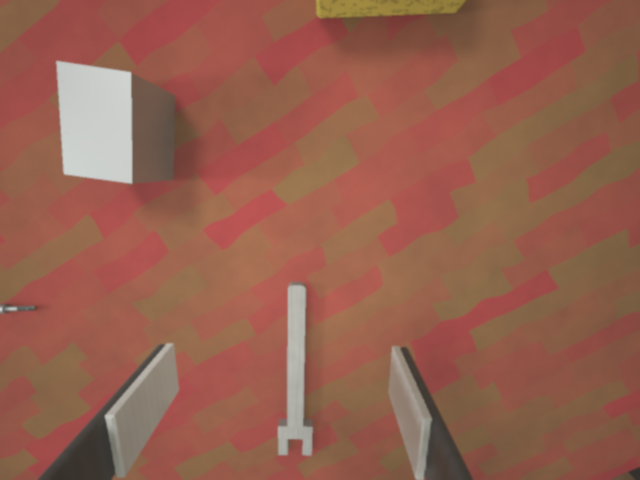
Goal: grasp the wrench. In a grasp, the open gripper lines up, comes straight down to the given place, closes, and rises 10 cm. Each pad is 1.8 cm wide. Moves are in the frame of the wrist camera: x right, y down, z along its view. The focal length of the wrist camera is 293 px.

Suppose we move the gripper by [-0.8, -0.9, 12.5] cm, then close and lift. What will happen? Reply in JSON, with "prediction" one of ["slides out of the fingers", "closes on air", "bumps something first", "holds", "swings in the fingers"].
{"prediction": "holds"}

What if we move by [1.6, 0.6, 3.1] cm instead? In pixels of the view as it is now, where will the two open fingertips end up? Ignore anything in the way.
[249, 350] and [410, 352]

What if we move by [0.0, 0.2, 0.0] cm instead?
[177, 373] and [389, 375]

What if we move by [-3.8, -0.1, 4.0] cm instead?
[137, 328] and [287, 330]

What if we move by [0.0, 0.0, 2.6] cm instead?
[207, 339] and [375, 341]

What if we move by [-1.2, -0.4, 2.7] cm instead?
[180, 330] and [347, 332]

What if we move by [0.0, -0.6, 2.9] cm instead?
[210, 322] and [373, 324]

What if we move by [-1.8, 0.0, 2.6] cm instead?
[164, 339] and [332, 341]

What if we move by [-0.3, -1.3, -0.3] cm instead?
[164, 331] and [384, 334]
